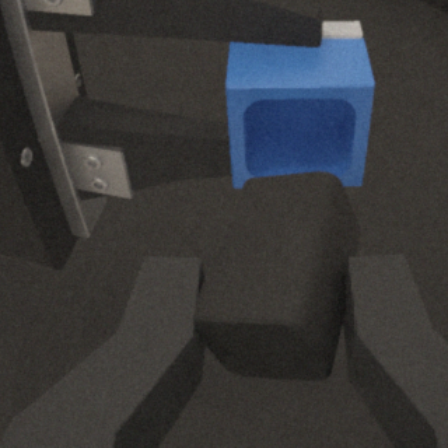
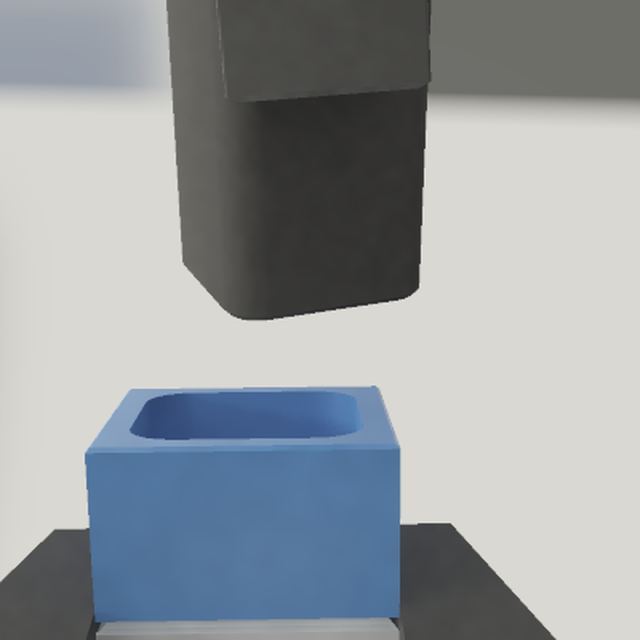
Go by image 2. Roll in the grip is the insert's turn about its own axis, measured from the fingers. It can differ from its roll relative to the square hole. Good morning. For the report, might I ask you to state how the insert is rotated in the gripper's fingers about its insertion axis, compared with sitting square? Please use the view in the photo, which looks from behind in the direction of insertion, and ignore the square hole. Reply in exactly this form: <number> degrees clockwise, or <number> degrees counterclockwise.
20.7 degrees counterclockwise

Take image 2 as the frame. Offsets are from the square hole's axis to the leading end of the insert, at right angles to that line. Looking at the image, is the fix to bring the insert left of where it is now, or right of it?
The fix is to bring it left.

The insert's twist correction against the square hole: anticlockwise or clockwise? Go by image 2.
The twist correction is clockwise.

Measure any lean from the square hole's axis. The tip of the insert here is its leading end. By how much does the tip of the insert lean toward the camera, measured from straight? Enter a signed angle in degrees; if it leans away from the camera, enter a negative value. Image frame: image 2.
-14.5°

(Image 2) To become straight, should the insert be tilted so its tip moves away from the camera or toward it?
It should be tilted so its tip moves toward the camera.

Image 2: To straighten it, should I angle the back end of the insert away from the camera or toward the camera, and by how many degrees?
Away from the camera, 14.5 degrees
